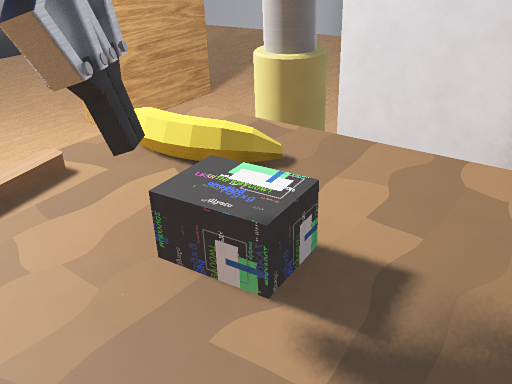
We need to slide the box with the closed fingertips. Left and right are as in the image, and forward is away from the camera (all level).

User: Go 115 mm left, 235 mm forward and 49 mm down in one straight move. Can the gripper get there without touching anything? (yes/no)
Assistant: yes
